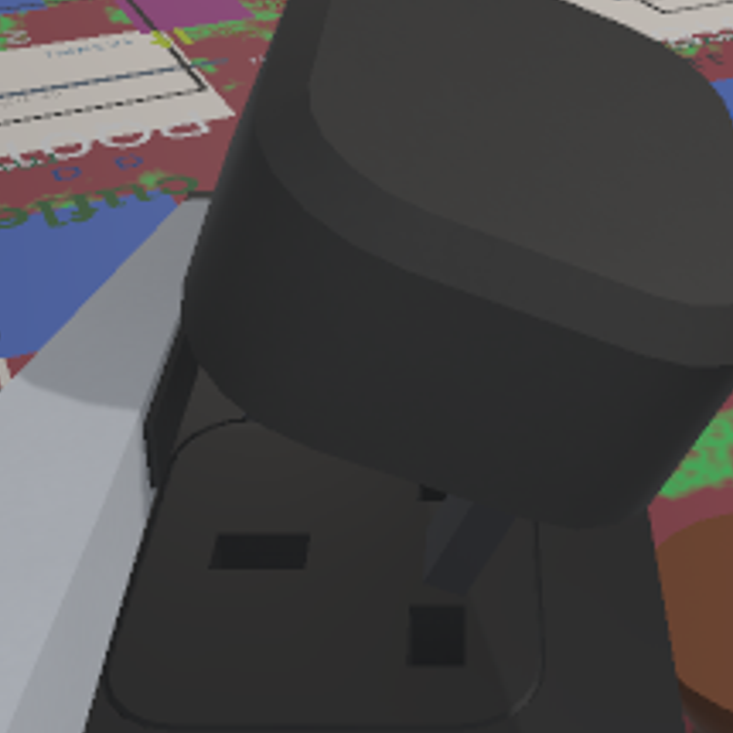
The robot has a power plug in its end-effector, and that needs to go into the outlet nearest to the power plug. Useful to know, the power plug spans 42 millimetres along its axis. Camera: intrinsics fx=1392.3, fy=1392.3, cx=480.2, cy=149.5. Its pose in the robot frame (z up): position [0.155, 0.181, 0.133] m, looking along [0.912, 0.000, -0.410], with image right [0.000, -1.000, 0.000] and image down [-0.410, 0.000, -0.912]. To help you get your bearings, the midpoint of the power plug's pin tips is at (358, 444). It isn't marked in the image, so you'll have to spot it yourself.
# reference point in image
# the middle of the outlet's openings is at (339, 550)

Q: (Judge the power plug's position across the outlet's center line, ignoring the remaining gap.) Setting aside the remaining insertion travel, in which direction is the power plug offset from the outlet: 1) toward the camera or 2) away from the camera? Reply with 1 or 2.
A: 2

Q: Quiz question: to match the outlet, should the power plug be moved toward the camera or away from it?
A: Toward it

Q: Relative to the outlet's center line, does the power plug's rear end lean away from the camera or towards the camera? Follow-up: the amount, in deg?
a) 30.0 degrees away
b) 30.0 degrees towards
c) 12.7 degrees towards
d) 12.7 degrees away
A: c

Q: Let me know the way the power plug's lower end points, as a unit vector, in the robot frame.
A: [0.16, 0.40, -0.90]

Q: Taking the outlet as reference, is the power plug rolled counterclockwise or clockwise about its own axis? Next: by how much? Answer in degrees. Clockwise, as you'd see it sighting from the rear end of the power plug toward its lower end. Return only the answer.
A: 0.0 degrees

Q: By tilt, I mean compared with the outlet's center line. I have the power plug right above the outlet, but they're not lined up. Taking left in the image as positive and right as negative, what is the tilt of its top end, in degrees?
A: -22.1°

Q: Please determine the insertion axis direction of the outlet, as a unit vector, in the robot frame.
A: [0.00, 0.00, -1.00]

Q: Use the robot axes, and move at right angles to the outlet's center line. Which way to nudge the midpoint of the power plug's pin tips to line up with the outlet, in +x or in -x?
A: -x

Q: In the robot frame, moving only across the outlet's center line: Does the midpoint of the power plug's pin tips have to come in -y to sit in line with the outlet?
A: No

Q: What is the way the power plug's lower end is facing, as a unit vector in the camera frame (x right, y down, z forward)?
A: [-0.40, 0.76, 0.52]

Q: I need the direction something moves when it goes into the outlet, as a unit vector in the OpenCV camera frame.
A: [0.00, 0.91, 0.41]

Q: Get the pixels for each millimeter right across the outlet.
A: 10.6

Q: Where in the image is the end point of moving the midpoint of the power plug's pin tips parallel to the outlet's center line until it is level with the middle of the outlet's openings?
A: (361, 516)

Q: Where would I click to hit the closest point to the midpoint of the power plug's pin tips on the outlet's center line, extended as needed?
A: (335, 476)
